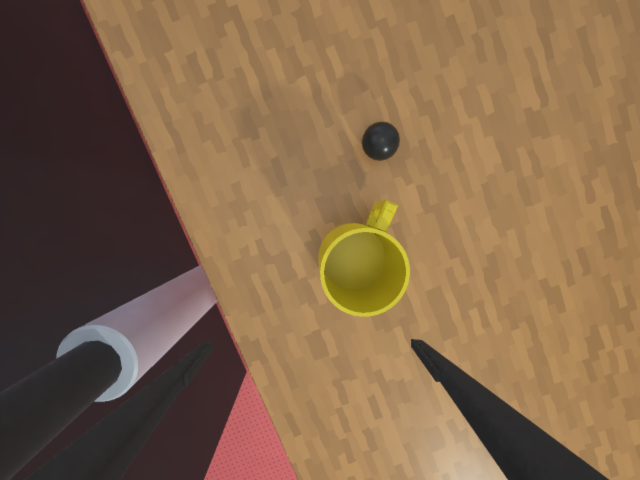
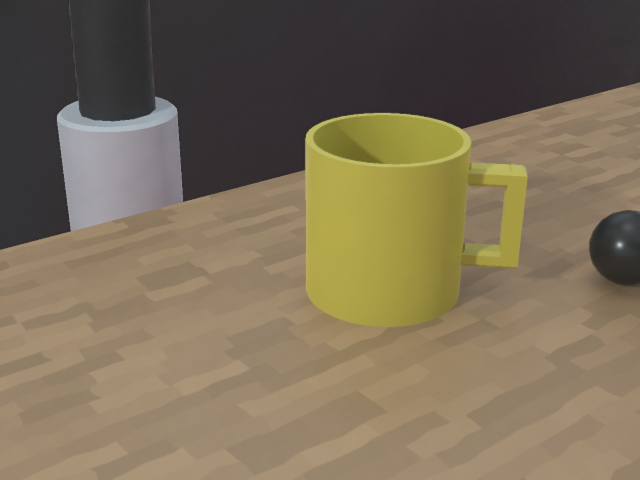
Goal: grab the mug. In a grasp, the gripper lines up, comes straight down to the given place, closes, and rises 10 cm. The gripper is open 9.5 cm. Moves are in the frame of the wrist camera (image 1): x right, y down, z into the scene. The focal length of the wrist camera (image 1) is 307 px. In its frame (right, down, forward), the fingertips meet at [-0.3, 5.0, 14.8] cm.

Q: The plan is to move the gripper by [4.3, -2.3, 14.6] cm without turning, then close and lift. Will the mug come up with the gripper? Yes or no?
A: Yes

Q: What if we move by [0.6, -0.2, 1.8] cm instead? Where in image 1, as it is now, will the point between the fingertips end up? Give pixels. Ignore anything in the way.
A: [323, 330]

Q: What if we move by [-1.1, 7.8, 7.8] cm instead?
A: [300, 414]

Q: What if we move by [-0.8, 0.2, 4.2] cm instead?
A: [301, 325]

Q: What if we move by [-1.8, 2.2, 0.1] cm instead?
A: [274, 388]
